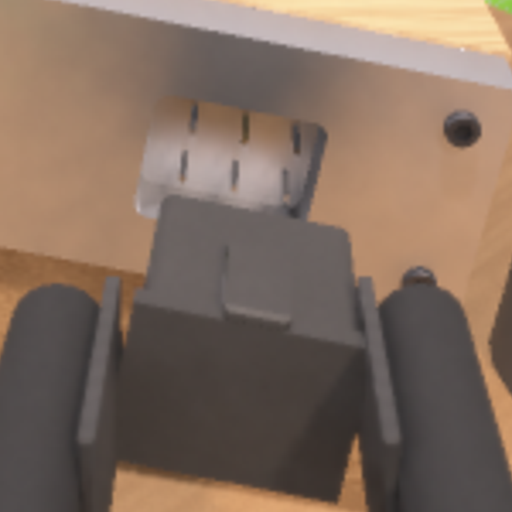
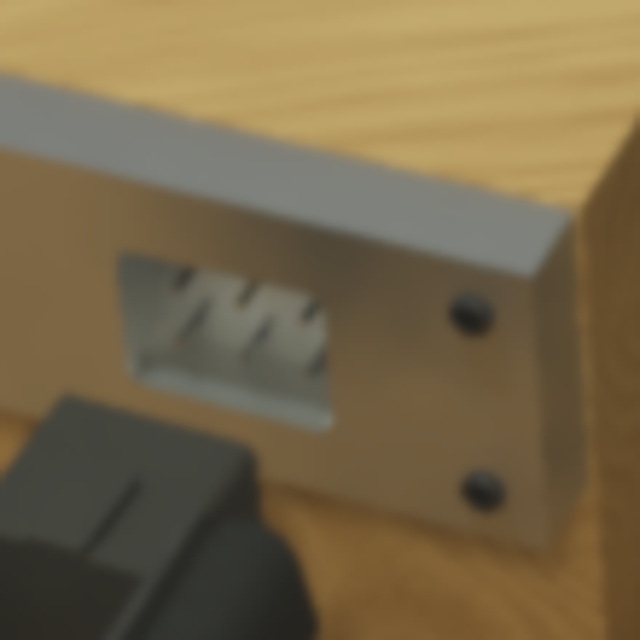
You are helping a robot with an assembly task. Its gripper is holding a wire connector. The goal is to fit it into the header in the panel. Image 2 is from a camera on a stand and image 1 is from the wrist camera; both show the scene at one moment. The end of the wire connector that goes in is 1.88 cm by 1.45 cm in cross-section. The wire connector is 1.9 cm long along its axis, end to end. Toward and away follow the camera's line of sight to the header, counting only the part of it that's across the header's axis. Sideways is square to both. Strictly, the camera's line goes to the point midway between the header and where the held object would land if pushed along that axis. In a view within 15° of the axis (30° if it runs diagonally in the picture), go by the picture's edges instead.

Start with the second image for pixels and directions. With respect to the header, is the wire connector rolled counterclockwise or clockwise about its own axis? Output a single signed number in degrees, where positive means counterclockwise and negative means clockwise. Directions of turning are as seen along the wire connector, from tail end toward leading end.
0
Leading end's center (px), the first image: (243,274)
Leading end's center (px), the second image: (164,481)
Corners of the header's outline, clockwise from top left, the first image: (156,92), (330,126), (301,246), (131,214)
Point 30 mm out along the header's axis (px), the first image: (225,346)
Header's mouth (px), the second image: (223,340)
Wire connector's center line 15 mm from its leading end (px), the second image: (82,591)
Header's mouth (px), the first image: (230,170)
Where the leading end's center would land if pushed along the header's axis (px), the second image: (245,362)

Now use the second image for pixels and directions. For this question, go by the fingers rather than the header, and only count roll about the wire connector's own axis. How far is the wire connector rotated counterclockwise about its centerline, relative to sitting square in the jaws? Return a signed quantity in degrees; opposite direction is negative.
-11
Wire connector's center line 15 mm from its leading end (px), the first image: (238,375)

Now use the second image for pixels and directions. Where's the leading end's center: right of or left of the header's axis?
Right

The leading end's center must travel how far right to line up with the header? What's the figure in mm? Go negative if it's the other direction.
-3
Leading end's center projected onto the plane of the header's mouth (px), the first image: (243,188)
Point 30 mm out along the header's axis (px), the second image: (71,562)

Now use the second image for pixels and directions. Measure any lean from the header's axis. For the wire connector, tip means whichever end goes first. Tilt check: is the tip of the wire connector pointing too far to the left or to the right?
right

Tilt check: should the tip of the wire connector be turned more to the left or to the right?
left

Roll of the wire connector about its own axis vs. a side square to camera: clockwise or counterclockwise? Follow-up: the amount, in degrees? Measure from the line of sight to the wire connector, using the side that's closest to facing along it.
Counterclockwise, 31°
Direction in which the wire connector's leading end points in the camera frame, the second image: [0.49, -0.54, 0.69]

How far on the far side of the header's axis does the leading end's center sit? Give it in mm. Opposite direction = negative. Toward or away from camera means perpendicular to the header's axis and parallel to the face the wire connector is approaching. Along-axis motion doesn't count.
1
